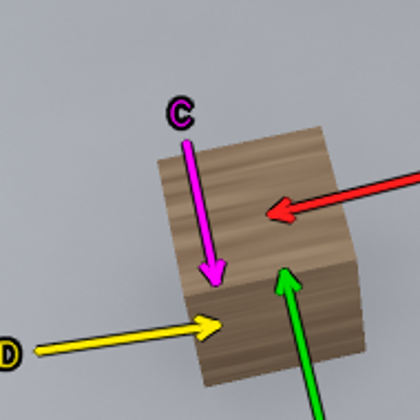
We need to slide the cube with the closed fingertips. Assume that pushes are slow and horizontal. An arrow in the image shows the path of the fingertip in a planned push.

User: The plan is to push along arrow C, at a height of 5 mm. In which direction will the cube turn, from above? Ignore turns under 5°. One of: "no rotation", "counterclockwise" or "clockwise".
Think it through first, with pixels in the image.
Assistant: The push goes from (186, 143) to (215, 282).
In the image, it goes mostly down.
The center of mass is at (262, 257). Projected to the push's height, it's at (267, 287).
The push's line passes left of the center of mass.
Pushing down, left of the center of mass, turns it counterclockwise.
Answer: counterclockwise
